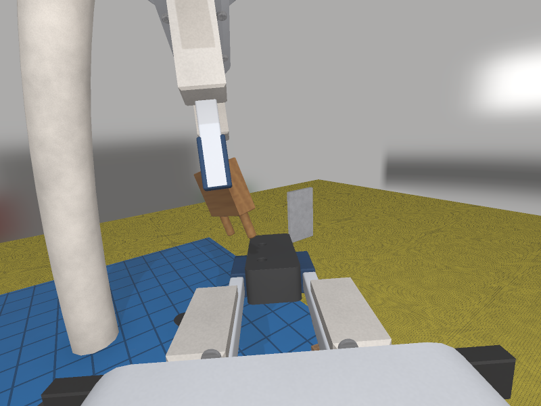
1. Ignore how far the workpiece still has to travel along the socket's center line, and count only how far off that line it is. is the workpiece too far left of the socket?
yes
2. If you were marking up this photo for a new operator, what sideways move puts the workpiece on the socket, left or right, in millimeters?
Right, 10 mm
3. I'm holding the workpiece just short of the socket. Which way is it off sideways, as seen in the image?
Left.
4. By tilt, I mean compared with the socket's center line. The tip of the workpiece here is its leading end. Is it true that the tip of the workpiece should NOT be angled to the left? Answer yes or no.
no
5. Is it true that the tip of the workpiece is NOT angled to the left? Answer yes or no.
yes
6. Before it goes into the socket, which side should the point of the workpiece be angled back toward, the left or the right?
It should be angled back toward the left.
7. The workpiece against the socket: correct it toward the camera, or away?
toward the camera
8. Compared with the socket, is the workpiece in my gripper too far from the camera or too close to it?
It's too far from the camera.
